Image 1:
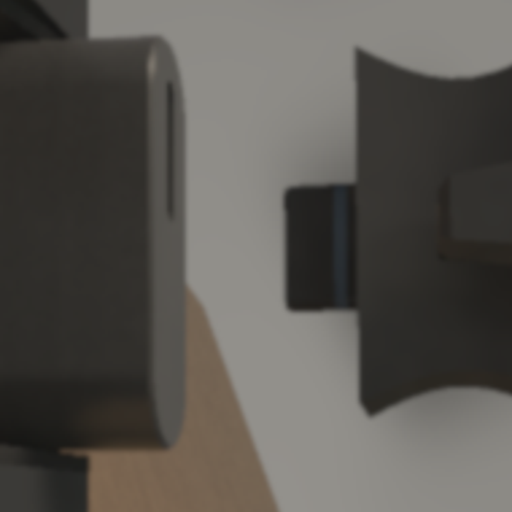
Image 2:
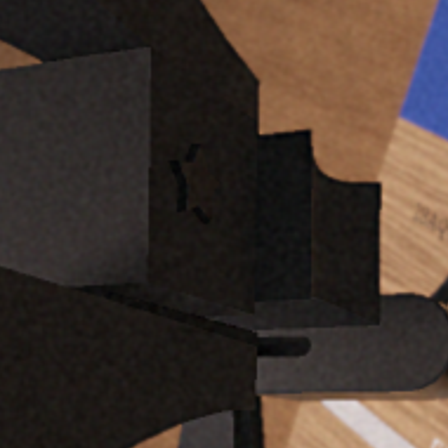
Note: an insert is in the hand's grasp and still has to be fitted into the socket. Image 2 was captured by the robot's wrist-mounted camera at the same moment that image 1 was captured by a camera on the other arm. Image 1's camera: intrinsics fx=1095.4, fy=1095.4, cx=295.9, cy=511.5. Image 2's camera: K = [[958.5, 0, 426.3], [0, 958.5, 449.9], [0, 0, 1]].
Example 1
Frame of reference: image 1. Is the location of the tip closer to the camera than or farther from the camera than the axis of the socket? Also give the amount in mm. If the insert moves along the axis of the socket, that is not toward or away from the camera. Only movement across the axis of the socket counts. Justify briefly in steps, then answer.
Image 1: tip at (285, 249), socket at (170, 151)
Image 2: tip at (287, 273), socket at (269, 346)
Let g be the gap along the axis, d the offset away from image 1's camera, and s the offset downward in image 1
s ≈ 8.7 mm
In image 1 it looks 9.8 mm out along the axis: 0.98 g + 0.22 d - 0.01 s = 9.8
In image 2 it looks -9.2 mm across the axis (down is positive): -0.86 d - 0.51 s = -9.2
Solving: g = 8.8 mm, d = 5.5 mm
=> 5.5 mm farther
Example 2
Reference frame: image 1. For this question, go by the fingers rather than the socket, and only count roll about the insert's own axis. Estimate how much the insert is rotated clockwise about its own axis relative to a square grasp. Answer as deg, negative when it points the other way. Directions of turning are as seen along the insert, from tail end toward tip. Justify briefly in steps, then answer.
Across its tip, its midline runs from (285, 190) to (286, 308)
Square in the fingers, that would run from (285, 190) to (286, 308)
So it's rolled about 0°
=> 0
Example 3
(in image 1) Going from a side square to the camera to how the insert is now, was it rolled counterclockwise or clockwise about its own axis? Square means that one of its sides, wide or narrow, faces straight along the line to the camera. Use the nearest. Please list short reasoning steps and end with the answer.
Across its tip, its midline runs from (285, 190) to (286, 308)
Square to the camera, that would run from (283, 188) to (288, 309)
So it's rolled about 14° clockwise
=> clockwise
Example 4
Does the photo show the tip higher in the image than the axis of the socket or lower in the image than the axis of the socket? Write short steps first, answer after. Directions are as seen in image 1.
Tip at (285, 249), socket at (170, 151)
Gap along the axis ≈ 8.9 mm
Pushed straight in, it lands at (190, 252)
Its miss has a component of 101.4 px down in the image
Scale that way ≈ 11.73 px/mm
Offset = 101.4 / 11.73 = 8.6 mm
=> lower
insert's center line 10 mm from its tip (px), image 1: (395, 245)
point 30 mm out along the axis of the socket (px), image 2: (134, 311)
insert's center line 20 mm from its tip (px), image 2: (198, 235)
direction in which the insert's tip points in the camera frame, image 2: [0.32, 0.01, 0.95]
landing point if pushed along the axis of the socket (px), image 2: (317, 286)
